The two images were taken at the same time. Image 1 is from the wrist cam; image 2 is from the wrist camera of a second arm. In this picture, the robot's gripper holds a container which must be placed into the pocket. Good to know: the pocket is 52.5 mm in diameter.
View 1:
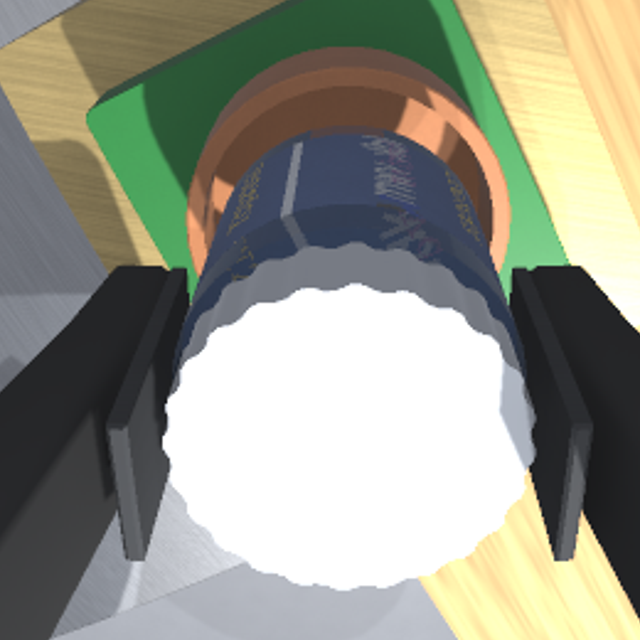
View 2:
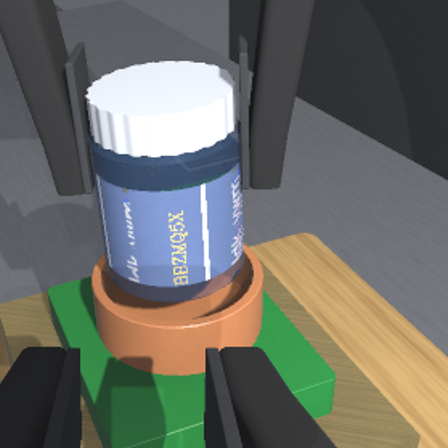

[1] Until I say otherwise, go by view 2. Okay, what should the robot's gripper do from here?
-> It's lined up and straight, so push it straight in.
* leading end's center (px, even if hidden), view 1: (349, 248)
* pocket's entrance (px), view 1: (349, 228)
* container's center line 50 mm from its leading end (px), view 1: (349, 395)
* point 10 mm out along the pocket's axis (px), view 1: (350, 249)
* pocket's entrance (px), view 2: (176, 271)
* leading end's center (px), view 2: (175, 263)
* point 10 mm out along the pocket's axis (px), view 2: (175, 247)
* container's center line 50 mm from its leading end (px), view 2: (163, 128)
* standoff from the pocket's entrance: 4.6 mm
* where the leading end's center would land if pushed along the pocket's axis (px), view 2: (176, 274)
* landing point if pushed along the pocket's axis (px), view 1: (348, 238)
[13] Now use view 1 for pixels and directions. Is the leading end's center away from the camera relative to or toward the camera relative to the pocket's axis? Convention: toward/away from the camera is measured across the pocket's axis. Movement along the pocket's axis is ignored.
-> away
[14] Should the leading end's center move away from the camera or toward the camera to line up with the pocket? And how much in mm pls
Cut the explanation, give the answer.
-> toward, 1.9 mm
